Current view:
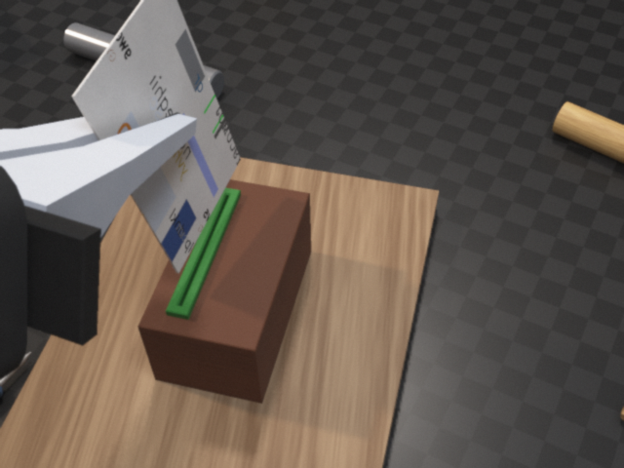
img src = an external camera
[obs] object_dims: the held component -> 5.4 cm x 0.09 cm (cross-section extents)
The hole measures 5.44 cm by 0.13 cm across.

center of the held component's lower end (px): [210, 213]
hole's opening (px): [205, 246]
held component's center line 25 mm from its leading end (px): [188, 169]
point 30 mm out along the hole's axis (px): [194, 191]
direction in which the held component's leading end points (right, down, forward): [0.20, 0.59, 0.78]
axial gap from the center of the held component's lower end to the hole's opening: 9.9 mm
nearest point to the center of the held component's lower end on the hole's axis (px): [201, 229]
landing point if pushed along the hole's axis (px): [213, 231]
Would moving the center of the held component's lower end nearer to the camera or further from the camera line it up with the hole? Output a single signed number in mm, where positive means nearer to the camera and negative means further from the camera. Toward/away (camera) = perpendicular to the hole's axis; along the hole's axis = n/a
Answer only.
6.6
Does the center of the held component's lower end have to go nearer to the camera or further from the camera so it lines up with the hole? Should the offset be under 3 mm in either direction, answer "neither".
nearer
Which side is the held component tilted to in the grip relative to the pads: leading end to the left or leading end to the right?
right
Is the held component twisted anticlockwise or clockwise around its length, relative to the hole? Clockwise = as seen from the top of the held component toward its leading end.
clockwise
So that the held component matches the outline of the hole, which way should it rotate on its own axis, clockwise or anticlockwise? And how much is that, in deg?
8 degrees anticlockwise
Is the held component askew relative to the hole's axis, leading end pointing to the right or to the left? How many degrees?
11 degrees right
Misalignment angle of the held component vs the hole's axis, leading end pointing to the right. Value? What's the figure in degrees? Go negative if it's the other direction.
11
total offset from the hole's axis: 7.6 mm
